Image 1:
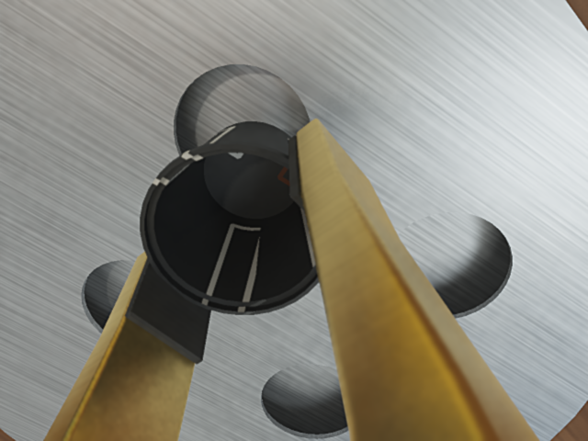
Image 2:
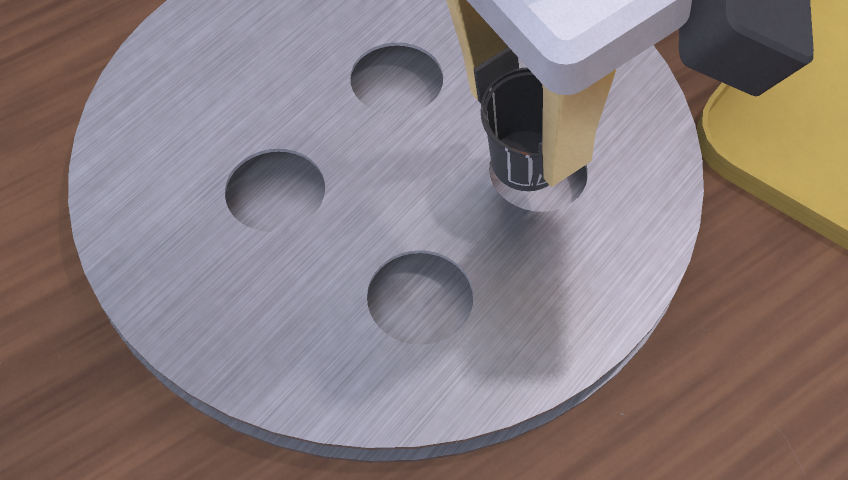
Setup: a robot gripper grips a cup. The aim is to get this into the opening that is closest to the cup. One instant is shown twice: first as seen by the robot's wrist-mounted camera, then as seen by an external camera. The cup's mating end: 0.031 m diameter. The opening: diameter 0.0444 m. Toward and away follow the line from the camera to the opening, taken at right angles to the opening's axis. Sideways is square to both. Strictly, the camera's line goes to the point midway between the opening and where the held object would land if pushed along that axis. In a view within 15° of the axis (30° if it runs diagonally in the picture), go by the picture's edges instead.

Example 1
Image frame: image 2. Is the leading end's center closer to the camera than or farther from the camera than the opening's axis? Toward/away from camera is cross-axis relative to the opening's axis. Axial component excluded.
Closer

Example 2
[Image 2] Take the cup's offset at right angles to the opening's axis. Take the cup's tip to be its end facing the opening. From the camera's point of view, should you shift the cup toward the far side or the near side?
The far side

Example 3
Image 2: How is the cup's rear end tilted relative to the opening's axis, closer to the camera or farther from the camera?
Closer

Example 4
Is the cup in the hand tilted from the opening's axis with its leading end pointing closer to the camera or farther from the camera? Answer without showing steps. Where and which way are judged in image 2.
Farther
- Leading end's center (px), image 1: [253, 173]
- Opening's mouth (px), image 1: [242, 137]
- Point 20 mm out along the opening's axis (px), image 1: [228, 157]
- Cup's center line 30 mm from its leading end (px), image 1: [242, 220]
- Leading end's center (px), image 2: [526, 160]
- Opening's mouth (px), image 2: [538, 170]
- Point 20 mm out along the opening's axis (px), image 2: [543, 143]
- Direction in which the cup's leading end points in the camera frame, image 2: [0.02, 0.45, 0.89]
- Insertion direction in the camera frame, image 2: [-0.01, 0.51, 0.86]
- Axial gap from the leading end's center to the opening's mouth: 14.7 mm
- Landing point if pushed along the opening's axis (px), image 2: [523, 179]
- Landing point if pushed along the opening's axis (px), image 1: [261, 157]
